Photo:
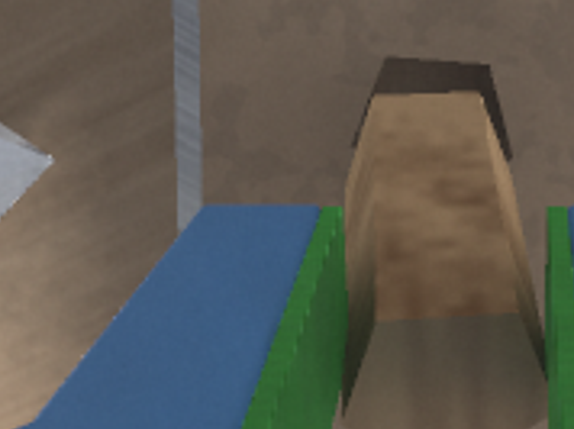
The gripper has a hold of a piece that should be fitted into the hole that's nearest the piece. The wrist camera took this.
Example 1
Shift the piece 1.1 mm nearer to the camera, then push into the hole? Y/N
No. Swing the piece's rear end 8° to the left and 8° nearer to the camera, pivoting on its tip. Turn it 5° clockwise, as seen from its rear end. Then make that move, and push it straight in.
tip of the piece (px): [428, 156]
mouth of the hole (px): [433, 127]
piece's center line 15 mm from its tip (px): [437, 260]
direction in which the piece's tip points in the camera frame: [-0.11, -0.51, 0.85]
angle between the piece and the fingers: 11°
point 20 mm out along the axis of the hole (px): [416, 221]
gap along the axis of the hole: 4.2 mm
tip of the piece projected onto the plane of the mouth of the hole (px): [431, 139]
